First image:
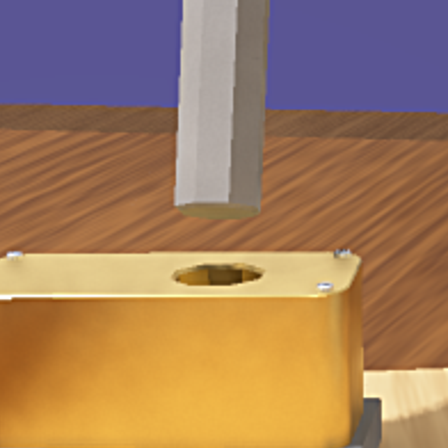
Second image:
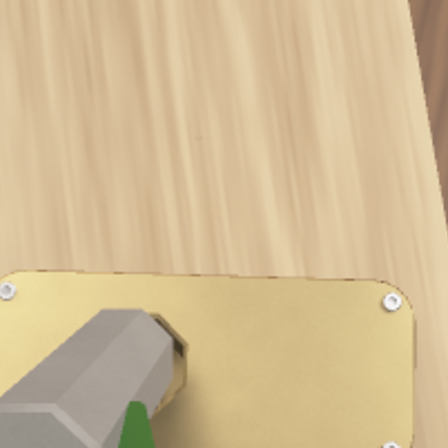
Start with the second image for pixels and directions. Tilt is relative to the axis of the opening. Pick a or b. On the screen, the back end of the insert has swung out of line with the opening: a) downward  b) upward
a

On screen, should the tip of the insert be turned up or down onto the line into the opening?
down

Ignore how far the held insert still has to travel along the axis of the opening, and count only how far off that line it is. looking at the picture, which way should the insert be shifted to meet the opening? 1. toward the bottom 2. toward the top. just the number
2
